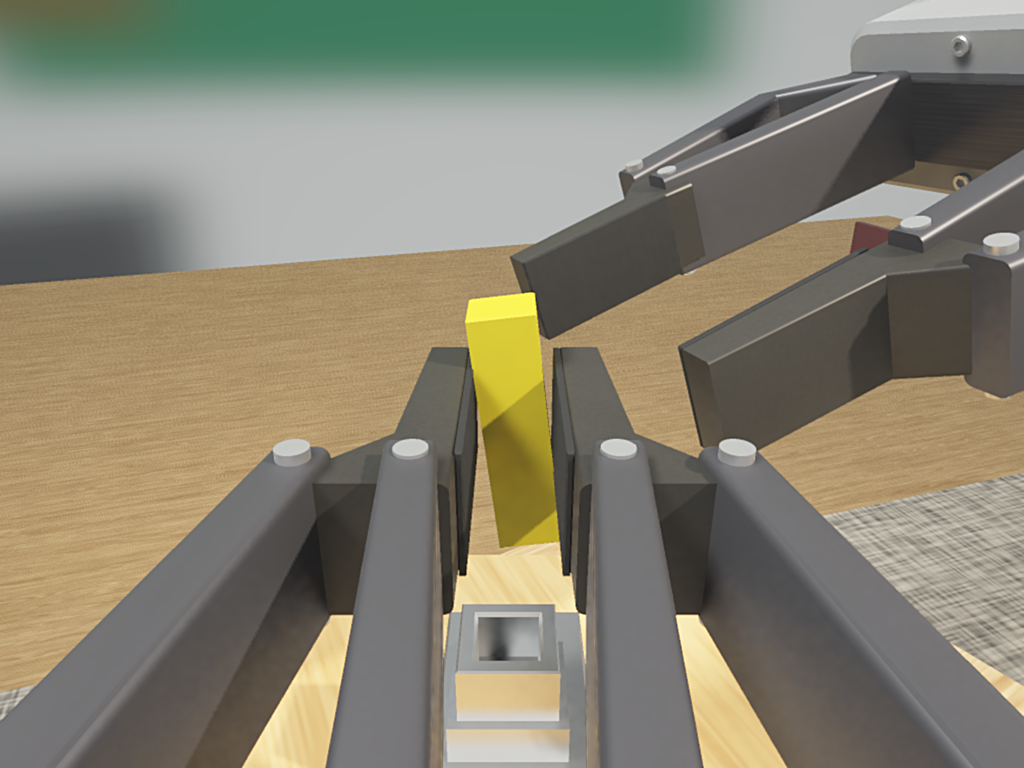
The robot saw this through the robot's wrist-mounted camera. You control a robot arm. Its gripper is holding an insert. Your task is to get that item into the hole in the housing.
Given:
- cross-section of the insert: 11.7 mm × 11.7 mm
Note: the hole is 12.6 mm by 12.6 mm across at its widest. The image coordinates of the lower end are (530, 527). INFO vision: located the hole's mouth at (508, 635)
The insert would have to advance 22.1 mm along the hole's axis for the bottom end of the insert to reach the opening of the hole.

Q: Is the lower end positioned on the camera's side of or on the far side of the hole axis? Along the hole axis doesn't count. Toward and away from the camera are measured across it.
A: far side
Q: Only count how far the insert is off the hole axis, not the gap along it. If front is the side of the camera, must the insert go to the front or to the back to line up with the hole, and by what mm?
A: To the front, 5 mm.
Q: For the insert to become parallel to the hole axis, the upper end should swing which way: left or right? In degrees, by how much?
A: 7 deg right
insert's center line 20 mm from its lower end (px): (518, 437)
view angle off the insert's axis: 56 deg
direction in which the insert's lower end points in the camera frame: [0.12, 0.91, 0.40]
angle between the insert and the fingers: 90 deg
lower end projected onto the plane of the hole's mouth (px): (529, 617)
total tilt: 7 deg
